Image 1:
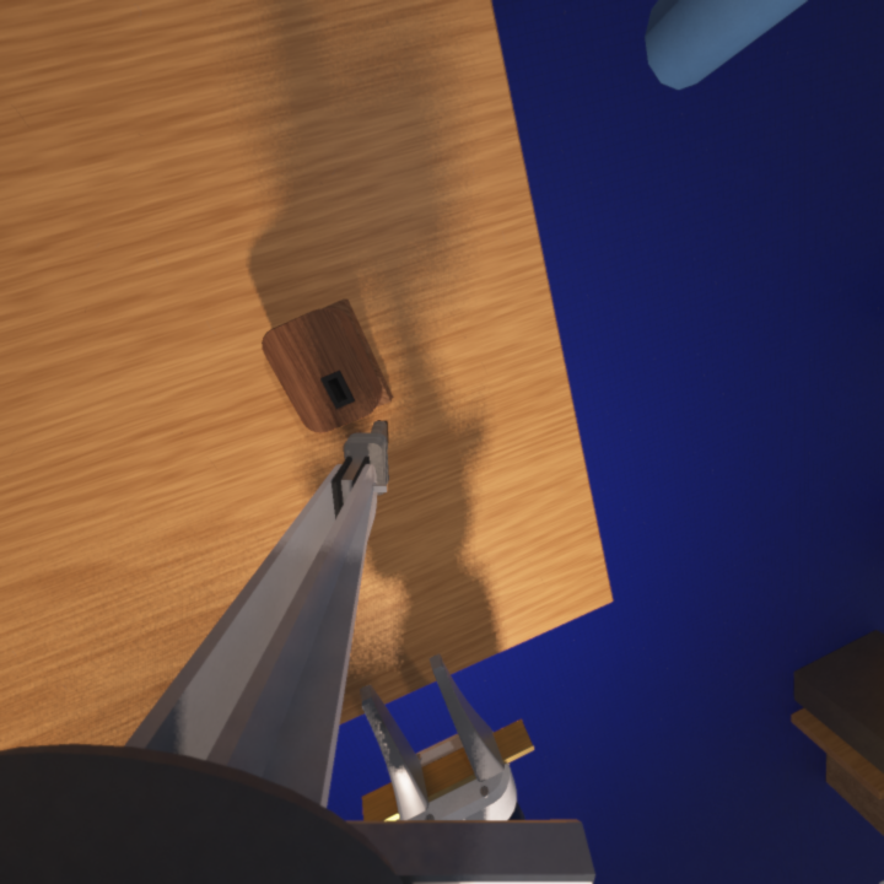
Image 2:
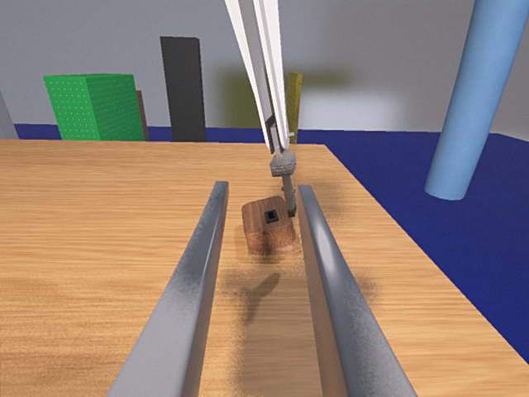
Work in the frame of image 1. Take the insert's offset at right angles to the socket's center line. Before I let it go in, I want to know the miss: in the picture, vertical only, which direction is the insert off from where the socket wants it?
Down
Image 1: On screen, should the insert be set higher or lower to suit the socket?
higher
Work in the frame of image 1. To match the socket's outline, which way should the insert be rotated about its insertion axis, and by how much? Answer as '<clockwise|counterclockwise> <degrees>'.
counterclockwise 22
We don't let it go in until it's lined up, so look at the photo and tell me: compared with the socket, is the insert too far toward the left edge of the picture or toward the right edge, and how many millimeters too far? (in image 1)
Toward the right edge, 27.7 mm
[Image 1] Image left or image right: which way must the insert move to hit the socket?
Image left
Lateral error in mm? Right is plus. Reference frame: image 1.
27.7 mm
